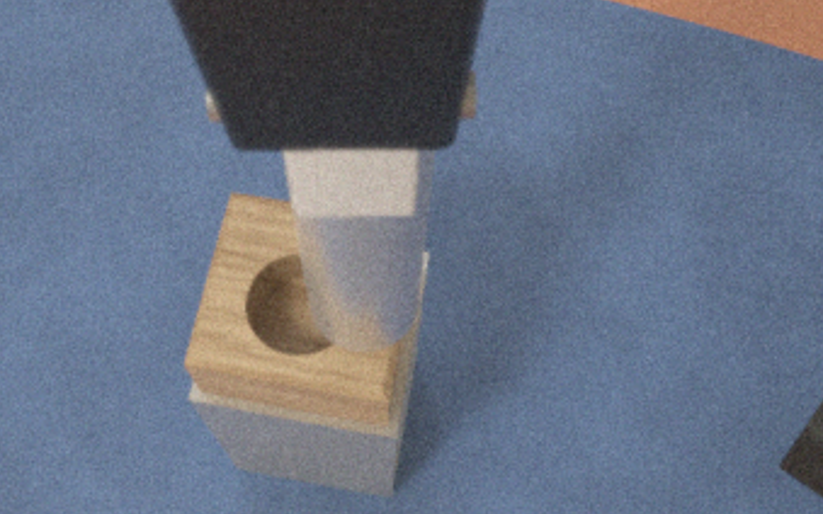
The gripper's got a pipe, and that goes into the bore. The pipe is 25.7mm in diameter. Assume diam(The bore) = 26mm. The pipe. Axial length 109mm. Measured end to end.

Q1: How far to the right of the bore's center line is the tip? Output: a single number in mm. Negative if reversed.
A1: 15.1
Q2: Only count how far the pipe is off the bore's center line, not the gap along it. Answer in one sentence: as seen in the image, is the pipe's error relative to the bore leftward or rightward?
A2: Its error is rightward.
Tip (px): (364, 300)
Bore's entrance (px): (299, 303)
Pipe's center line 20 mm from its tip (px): (362, 265)
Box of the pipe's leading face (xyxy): [309, 251, 418, 352]
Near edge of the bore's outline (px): (305, 355)
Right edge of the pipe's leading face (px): (417, 294)
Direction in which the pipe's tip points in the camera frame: [-0.02, 0.41, 0.91]
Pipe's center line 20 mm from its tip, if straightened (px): (362, 265)
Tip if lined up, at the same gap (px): (299, 303)
